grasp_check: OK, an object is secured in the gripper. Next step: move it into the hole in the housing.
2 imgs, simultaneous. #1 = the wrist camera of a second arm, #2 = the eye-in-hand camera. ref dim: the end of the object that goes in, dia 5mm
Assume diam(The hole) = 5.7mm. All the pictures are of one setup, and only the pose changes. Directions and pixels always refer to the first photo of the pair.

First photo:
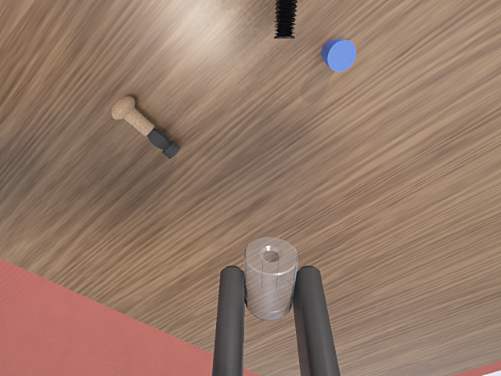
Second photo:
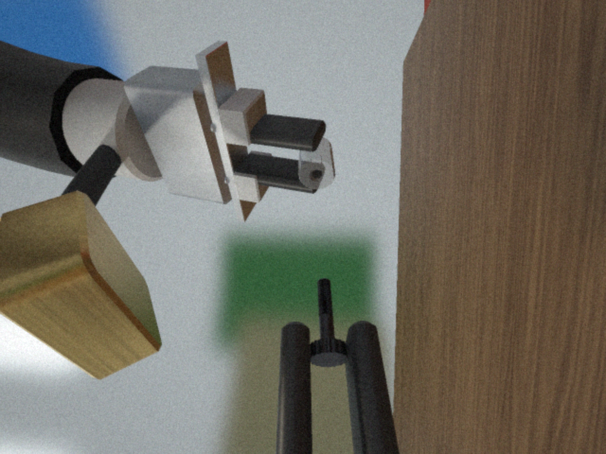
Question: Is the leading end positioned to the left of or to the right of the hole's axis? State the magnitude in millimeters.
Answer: 0.0 mm
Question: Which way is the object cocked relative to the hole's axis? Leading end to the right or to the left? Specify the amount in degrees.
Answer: 0°
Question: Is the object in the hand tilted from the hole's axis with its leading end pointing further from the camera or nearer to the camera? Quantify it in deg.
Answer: 0°
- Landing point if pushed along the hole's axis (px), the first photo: (271, 253)
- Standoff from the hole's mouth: 64.4 mm

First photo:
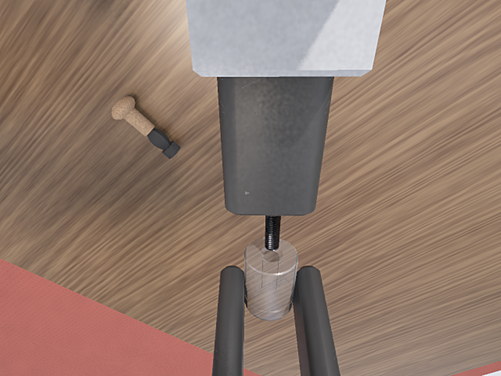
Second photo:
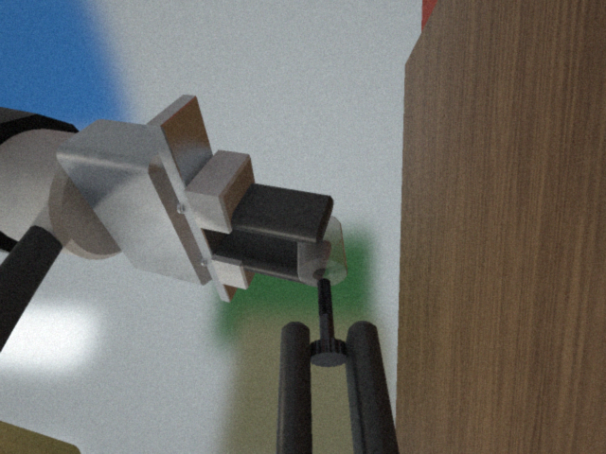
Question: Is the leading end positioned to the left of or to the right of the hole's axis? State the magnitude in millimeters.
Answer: 0.1 mm right
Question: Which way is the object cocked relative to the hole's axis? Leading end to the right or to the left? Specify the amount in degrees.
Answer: 1° right
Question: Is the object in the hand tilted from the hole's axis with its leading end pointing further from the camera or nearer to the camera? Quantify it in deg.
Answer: 1° further
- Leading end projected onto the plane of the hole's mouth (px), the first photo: (271, 253)
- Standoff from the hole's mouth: 3.1 mm

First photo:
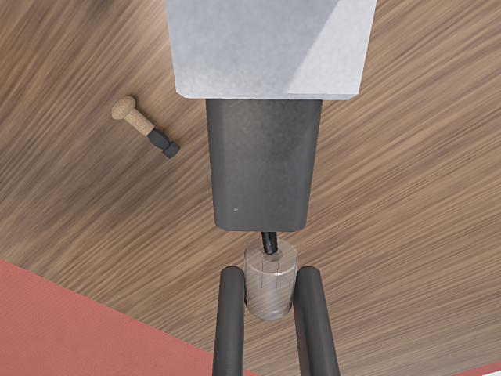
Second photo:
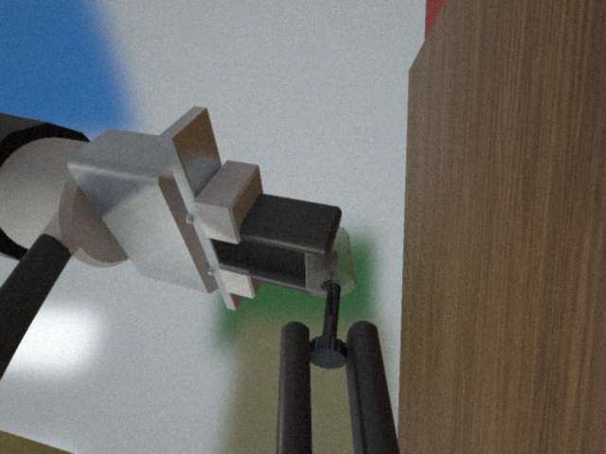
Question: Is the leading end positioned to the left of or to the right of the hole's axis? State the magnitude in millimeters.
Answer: 0.2 mm left
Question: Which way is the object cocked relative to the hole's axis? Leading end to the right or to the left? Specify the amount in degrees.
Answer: 6° right
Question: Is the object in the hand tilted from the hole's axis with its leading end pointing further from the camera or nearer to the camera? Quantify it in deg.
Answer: 10° further
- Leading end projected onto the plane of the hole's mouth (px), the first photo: (270, 251)
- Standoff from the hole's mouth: 0.6 mm

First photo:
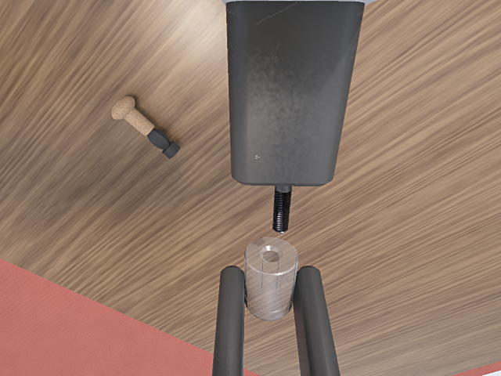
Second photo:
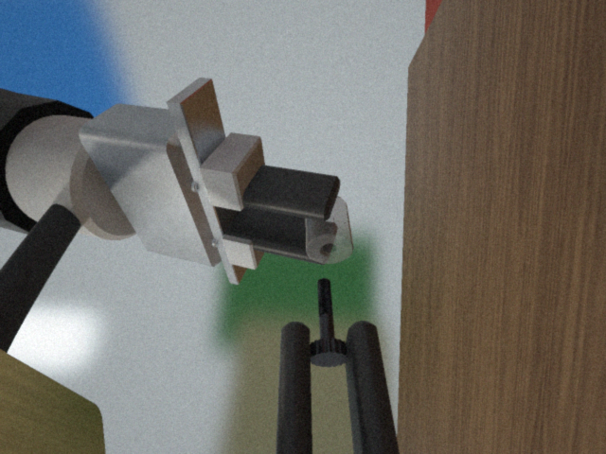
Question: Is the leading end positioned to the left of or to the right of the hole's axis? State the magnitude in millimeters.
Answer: 2.4 mm right
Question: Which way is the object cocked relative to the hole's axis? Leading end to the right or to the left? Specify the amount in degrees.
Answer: 0°
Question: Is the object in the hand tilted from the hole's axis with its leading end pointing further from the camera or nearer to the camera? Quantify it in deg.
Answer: 0°
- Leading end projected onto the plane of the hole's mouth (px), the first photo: (277, 259)
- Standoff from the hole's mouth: 13.2 mm

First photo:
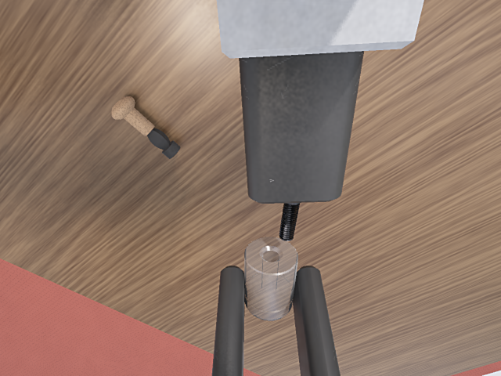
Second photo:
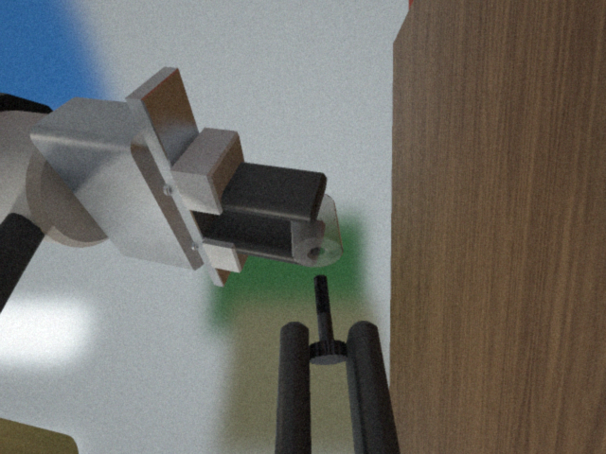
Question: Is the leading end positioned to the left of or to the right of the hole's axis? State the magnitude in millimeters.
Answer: 4.6 mm right
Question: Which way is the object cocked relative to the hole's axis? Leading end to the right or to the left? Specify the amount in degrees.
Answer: 3° left
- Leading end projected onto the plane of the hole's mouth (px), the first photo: (284, 253)
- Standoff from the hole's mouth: 7.3 mm

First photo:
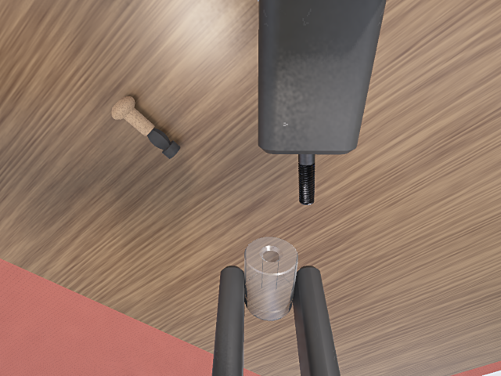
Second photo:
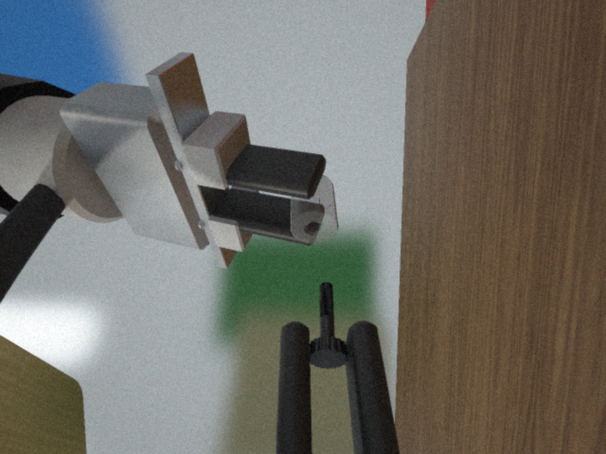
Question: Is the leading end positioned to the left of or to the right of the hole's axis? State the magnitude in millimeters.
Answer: 10.0 mm right
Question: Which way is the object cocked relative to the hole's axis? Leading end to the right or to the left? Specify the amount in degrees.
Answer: 6° right
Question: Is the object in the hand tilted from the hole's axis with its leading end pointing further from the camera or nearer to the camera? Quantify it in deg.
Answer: 4° further
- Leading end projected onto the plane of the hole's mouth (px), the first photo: (300, 246)
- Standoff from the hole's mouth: 19.0 mm
